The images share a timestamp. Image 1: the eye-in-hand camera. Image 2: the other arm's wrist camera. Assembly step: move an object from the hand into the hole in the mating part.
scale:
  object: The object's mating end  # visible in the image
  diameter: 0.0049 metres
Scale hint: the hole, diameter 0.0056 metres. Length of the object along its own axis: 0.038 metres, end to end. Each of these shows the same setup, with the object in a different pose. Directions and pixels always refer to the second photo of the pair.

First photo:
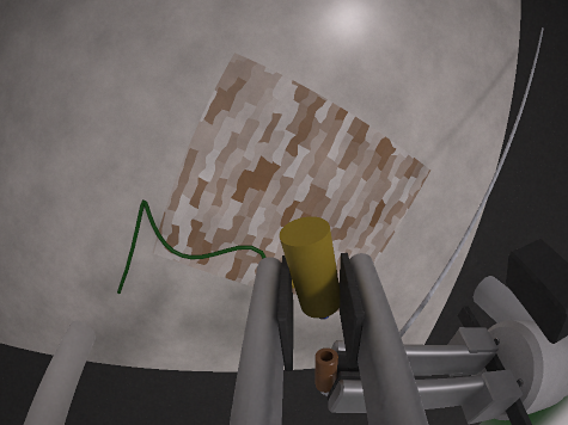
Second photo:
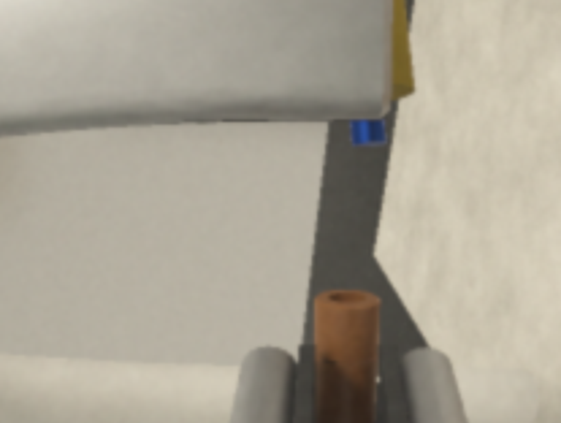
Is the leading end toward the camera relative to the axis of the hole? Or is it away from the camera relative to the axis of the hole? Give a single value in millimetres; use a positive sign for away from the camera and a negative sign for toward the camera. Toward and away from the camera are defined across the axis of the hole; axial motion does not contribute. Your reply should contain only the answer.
1
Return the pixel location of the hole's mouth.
(347, 297)

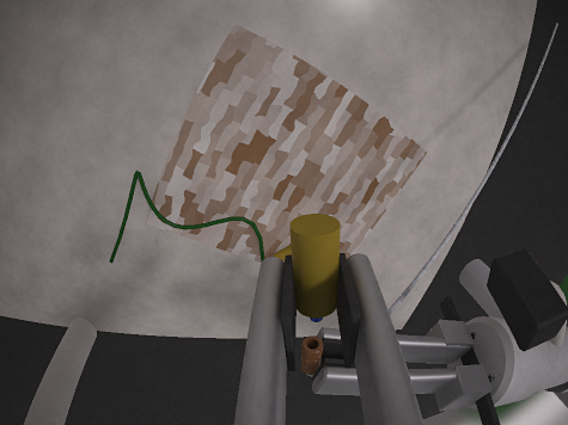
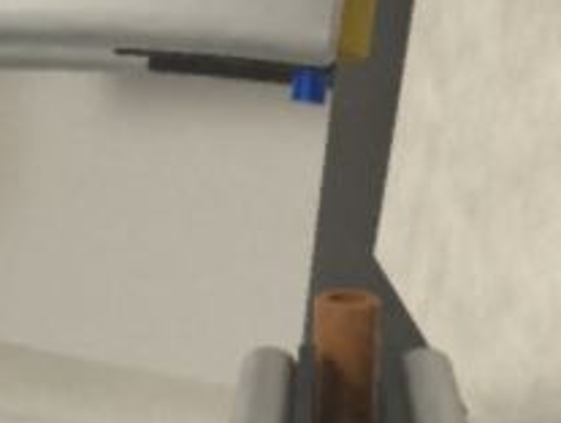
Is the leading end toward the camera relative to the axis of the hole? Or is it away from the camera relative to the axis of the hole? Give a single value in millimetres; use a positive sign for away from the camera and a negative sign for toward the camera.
0
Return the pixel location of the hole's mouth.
(347, 297)

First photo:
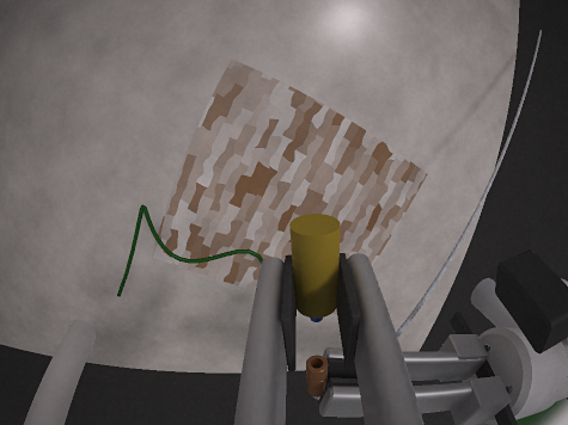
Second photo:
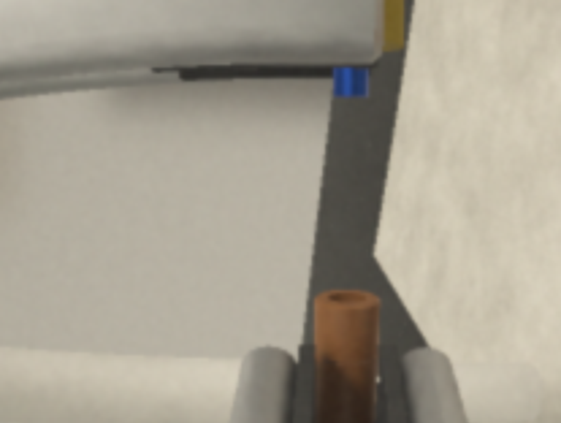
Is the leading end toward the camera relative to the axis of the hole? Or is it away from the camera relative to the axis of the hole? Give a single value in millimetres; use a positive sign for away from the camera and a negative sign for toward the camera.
0
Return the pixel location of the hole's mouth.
(347, 297)

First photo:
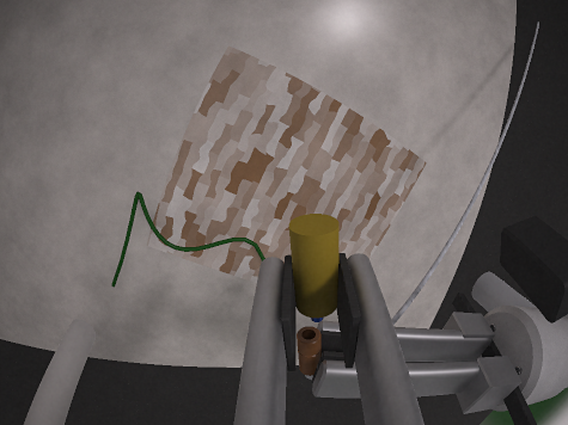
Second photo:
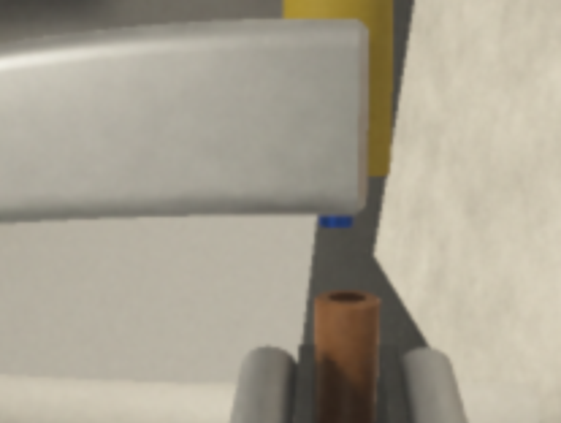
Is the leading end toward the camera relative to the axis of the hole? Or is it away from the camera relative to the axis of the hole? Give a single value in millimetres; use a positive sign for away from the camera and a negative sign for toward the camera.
-3
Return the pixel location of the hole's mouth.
(347, 297)

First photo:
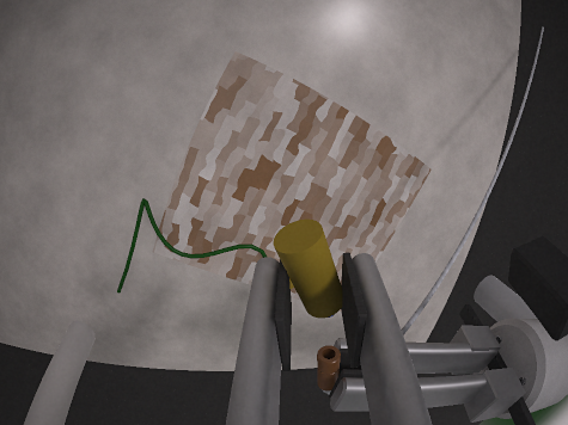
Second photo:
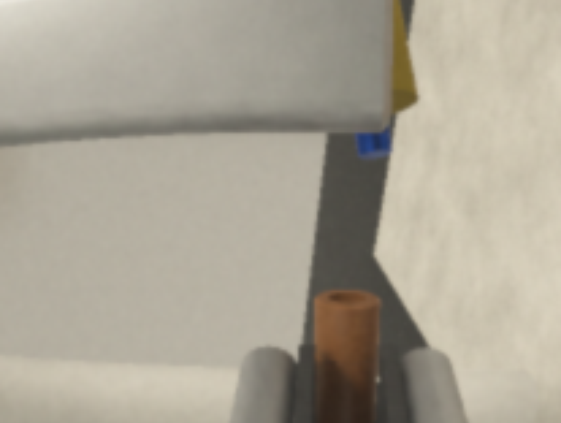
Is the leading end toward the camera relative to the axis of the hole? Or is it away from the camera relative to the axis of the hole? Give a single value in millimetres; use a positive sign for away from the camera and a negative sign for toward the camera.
0
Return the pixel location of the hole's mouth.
(347, 297)

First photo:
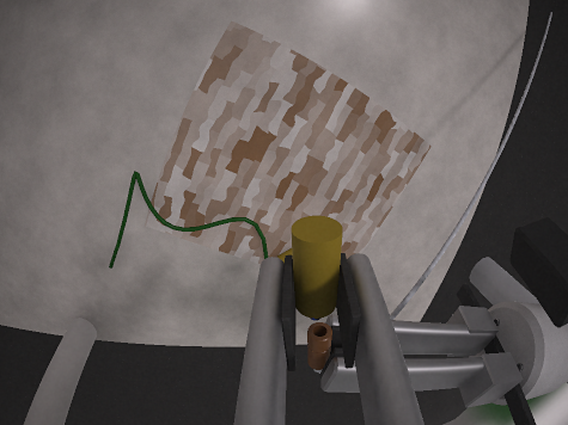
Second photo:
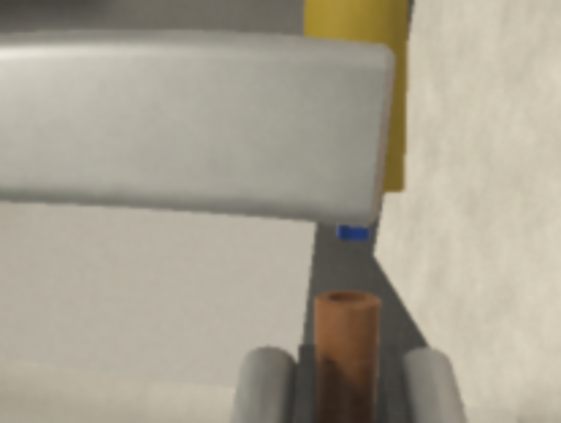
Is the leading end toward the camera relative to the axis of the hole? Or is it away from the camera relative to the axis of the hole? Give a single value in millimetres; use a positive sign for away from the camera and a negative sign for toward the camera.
2
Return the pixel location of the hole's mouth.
(347, 297)
